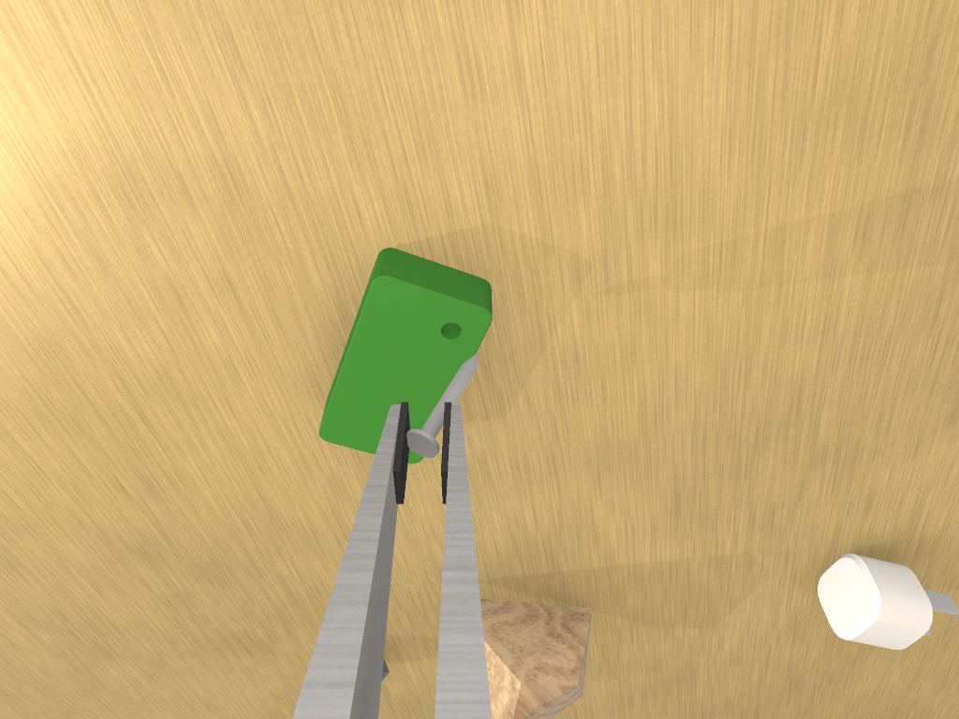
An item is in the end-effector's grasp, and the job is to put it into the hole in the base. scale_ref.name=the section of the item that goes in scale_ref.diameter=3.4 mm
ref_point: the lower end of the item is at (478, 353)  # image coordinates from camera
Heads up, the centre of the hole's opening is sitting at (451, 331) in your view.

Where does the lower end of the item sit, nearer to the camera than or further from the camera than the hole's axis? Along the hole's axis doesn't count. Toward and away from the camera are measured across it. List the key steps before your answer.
Tip at (478, 353), hole at (451, 331)
Gap along the axis ≈ 2.0 mm
Pushed straight in, it lands at (478, 348)
Its miss has a component of 16.5 px further from the camera
Scale that way ≈ 3.54 px/mm
Offset = 16.5 / 3.54 = 4.7 mm
Final answer: Further

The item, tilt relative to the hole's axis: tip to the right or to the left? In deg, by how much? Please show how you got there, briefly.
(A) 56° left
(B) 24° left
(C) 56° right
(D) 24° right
Tip at (478, 353)
20 mm back along its center line: (438, 416)
If it were straight, that would be at (478, 413)
The difference has a component of 39.5 px to the left
At about 4.87 px/mm, that's 39.5 / 4.87 = 8.1 mm
Its tail end leans asin(8.1 / 20) = 24° that way, so its tip points to the right
Final answer: D

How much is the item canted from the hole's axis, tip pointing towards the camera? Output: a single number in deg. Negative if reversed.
9
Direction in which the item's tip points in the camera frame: [0.41, -0.66, 0.63]
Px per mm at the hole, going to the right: 4.5
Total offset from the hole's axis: 7.7 mm
